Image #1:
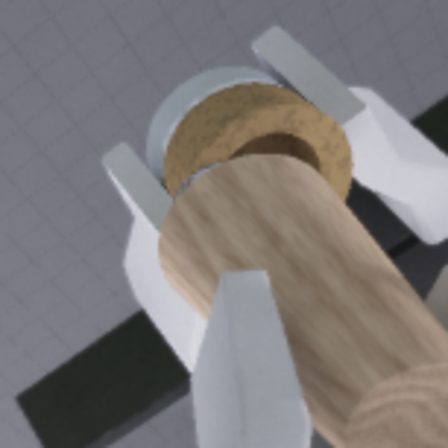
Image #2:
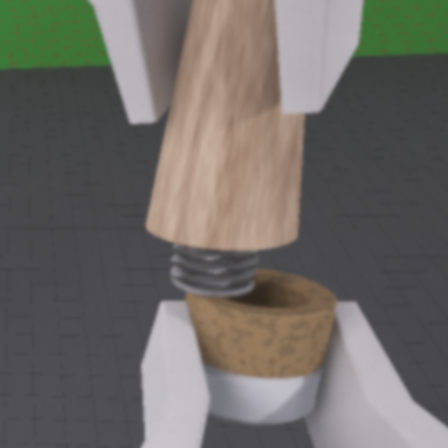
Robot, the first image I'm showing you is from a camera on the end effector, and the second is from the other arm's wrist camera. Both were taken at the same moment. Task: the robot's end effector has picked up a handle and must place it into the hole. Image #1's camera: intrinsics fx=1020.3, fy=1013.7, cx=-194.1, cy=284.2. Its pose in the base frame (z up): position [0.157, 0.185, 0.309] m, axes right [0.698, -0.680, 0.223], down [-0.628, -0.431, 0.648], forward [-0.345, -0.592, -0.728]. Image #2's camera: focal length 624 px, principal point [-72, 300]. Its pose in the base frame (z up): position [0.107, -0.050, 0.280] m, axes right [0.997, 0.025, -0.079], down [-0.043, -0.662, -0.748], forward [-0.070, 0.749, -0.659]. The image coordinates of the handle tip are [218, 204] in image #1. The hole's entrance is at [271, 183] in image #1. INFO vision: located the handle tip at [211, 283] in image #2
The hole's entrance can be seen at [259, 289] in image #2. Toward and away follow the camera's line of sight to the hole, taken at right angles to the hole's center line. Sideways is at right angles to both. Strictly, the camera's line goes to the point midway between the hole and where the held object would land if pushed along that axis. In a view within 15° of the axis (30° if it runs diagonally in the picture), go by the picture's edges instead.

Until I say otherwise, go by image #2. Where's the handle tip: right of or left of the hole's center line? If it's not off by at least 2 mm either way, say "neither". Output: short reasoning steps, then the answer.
Tip at [211, 283], hole at [259, 289]
Gap along the axis ≈ 0.3 mm
Pushed straight in, it lands at [210, 284]
Its miss has a component of 48.3 px left
Scale that way ≈ 5.6 px/mm
Offset = 48.3 / 5.6 = 8.6 mm
Answer: Left
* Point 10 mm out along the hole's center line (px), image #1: [298, 208]
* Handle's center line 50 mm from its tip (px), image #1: [374, 375]
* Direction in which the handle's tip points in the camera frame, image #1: [-0.01, -0.48, 0.88]
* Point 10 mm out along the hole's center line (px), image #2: [267, 240]
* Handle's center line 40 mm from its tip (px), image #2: [239, 71]
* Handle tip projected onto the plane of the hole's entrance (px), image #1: [217, 204]

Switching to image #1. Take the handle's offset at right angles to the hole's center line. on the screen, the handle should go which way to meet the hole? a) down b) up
b

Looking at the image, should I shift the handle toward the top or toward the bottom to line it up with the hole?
Shift it toward the top of the image.
